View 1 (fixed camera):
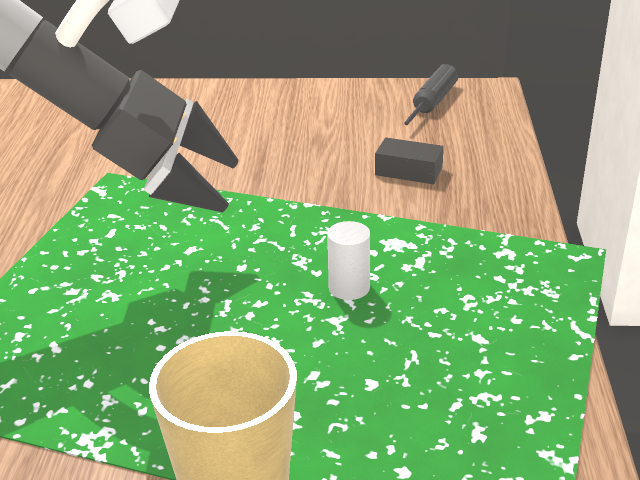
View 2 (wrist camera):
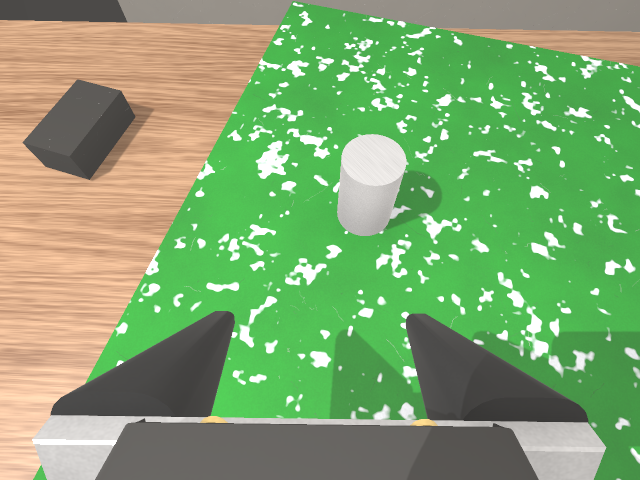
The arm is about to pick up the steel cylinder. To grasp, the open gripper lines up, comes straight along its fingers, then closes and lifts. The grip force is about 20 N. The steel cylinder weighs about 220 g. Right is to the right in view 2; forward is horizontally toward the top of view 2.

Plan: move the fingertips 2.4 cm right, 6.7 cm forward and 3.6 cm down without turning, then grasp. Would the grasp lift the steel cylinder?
No

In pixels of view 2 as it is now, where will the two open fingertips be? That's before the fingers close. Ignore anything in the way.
(318, 196) and (429, 197)

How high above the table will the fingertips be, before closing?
3.2 cm

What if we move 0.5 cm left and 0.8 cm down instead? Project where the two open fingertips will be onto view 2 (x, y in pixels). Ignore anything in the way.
(223, 326) and (385, 328)

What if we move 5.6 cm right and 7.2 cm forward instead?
(403, 132) and (536, 133)

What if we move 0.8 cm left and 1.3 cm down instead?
(217, 330) and (373, 332)

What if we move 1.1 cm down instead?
(241, 329) and (398, 331)

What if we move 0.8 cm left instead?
(206, 319) and (377, 321)

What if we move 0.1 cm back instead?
(234, 324) and (406, 326)
